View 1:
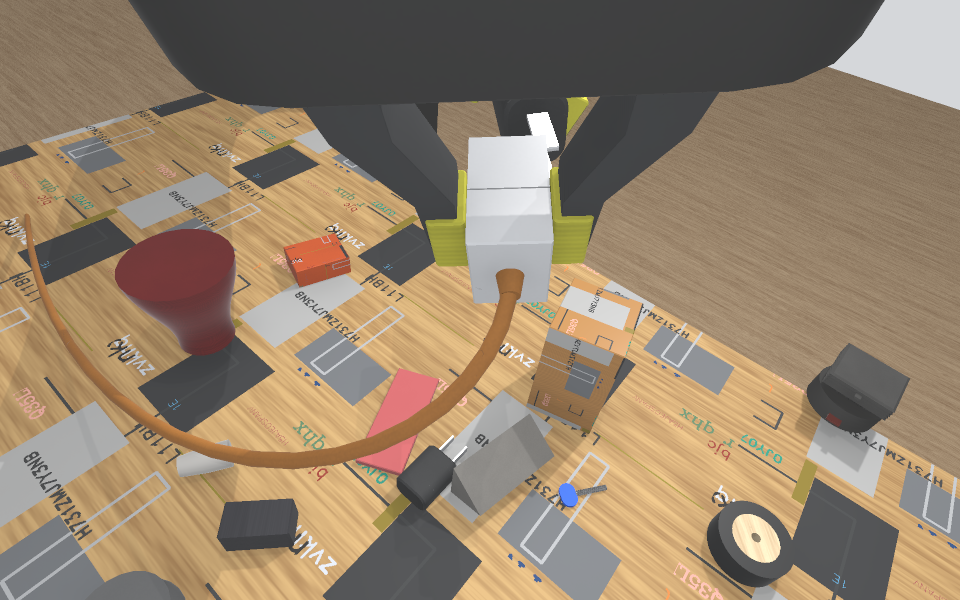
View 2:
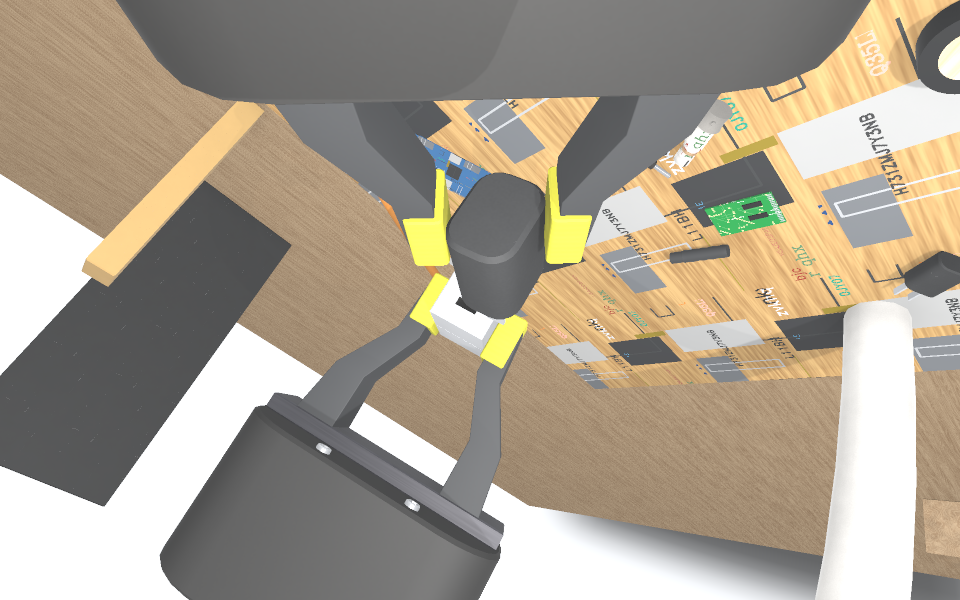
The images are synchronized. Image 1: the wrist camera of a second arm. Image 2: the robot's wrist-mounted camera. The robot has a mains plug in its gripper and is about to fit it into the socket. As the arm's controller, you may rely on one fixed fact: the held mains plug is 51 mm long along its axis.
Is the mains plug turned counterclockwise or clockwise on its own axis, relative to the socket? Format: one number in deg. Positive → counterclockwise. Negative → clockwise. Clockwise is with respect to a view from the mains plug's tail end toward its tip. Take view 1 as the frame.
1
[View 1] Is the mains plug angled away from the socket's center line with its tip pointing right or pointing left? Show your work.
Tip at (547, 168)
30 mm back along its center line: (529, 109)
If it were straight, that would be at (542, 99)
The difference has a component of 13.6 px left
At about 3.12 px/mm, that's 13.6 / 3.12 = 4.4 mm
Its tail end leans asin(4.4 / 30) = 8° that way, so its tip points right
Final answer: right
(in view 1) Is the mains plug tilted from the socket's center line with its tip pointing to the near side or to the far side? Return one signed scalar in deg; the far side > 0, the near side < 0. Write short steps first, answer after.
Tip at (547, 168)
30 mm back along its center line: (529, 109)
If it were straight, that would be at (542, 99)
The difference has a component of 8.6 px to the far side
At about 2.53 px/mm, that's 8.6 / 2.53 = 3.4 mm
Its tail end leans asin(3.4 / 30) = 7° that way, so its tip points to the near side
Final answer: -7
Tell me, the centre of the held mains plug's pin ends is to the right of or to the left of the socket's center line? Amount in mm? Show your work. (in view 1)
Tip at (547, 168), socket at (508, 173)
Gap along the axis ≈ 1.3 mm
Pushed straight in, it lands at (547, 171)
Its miss has a component of 39.6 px right
Scale that way ≈ 3.46 px/mm
Offset = 39.6 / 3.46 = 11.4 mm
Final answer: 11.4 mm right
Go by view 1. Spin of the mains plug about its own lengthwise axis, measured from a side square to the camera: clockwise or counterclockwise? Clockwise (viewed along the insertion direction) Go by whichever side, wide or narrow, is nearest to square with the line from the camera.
counterclockwise
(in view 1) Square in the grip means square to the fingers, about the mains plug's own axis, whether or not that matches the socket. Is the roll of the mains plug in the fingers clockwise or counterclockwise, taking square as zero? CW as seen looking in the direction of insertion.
clockwise
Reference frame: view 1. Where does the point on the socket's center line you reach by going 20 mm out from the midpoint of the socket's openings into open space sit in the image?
(507, 125)
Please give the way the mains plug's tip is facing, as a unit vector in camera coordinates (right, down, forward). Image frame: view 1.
[0.12, 0.78, -0.61]
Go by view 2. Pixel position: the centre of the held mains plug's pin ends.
(505, 304)
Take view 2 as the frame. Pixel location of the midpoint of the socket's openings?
(476, 290)
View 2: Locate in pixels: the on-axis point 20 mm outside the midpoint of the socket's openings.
(473, 269)
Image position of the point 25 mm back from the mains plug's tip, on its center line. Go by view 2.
(501, 266)
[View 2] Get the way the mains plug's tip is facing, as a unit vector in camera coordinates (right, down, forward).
[0.09, 0.46, 0.88]
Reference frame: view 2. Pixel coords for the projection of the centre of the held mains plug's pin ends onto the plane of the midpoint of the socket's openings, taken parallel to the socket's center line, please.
(505, 305)
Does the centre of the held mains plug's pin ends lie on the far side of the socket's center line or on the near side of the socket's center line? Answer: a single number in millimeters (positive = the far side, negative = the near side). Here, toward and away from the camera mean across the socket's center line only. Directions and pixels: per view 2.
-6.1
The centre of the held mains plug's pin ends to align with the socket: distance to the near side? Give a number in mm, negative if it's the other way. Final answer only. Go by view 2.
-6.1
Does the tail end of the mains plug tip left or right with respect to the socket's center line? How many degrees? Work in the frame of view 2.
3° left
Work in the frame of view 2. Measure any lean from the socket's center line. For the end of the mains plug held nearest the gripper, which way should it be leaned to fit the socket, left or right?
right
